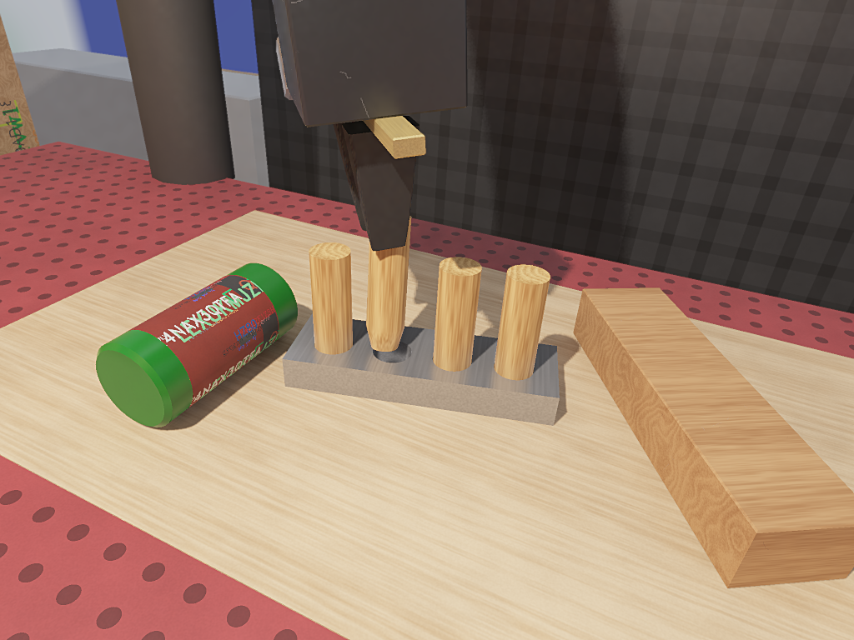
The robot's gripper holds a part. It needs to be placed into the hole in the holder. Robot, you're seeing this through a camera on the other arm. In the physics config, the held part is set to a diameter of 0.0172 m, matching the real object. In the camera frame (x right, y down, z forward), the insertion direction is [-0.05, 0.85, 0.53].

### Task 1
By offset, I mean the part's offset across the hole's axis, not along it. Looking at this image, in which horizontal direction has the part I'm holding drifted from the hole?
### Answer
To the left.

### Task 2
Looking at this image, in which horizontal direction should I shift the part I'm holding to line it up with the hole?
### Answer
To the right.

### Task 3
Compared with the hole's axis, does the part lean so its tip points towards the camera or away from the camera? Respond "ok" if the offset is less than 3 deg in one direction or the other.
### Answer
towards

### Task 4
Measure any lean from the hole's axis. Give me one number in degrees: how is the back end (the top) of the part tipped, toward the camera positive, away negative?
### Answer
-12°

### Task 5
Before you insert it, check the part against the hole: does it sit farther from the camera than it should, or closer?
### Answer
Farther

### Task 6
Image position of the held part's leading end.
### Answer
[384, 346]

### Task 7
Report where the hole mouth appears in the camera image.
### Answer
[392, 351]

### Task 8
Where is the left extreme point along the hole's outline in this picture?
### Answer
[372, 351]

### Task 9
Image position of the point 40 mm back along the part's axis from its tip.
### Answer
[388, 260]

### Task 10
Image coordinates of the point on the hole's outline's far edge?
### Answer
[392, 340]

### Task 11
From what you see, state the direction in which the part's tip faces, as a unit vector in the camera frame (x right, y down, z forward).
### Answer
[-0.07, 0.94, 0.33]

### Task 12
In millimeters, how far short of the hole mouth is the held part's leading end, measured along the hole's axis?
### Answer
1.4 mm

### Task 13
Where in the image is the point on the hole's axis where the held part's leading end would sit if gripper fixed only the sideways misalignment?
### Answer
[392, 348]

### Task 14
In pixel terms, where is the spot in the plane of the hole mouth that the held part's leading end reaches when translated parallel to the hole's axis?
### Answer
[384, 349]
